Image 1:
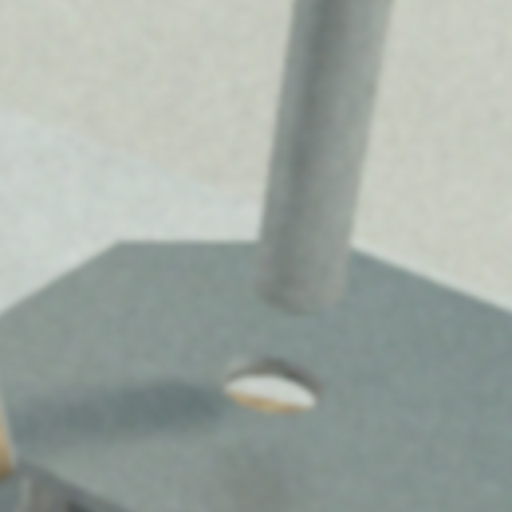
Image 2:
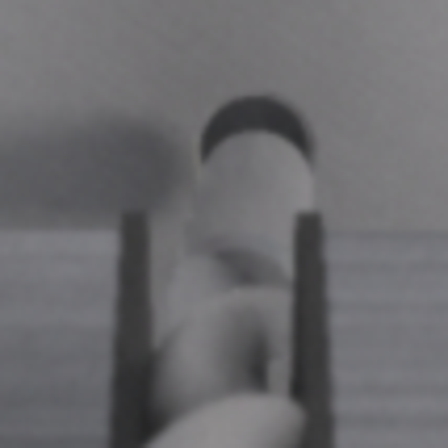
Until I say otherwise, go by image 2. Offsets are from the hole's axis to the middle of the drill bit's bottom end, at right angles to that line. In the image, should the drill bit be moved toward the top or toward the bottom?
Top
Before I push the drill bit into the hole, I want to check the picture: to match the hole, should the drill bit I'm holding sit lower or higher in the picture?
higher
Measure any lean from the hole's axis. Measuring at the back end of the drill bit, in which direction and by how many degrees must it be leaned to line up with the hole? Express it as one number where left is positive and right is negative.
-2°
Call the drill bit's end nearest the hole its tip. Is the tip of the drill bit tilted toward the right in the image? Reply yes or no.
yes
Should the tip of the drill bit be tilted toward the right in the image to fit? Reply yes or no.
no
